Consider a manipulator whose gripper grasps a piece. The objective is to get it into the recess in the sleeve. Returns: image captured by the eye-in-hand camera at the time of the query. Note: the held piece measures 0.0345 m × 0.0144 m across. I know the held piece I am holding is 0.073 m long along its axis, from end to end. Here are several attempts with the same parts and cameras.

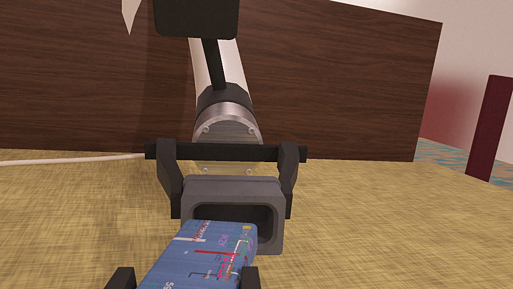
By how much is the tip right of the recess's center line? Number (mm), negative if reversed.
-6.1
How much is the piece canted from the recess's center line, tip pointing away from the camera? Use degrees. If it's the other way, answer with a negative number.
-3.5
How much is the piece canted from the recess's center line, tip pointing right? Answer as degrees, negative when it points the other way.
+14.8
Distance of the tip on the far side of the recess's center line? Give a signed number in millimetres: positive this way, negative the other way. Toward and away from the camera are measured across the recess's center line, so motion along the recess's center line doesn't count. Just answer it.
-0.7
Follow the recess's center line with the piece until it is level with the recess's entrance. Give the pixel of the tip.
[221, 225]

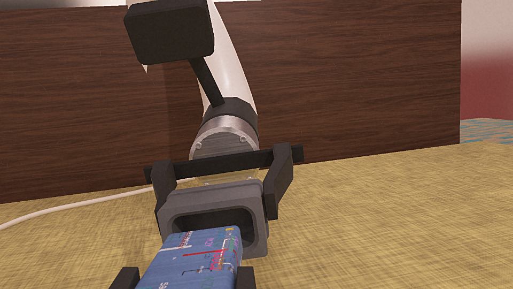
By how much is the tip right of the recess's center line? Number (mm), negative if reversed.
-1.8
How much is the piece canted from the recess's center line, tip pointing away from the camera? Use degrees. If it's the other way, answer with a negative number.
0.0
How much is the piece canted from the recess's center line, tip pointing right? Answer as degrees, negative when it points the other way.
0.0
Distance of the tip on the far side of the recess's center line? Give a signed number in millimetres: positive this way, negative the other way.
+1.6
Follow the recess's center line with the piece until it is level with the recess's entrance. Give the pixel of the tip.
[208, 235]
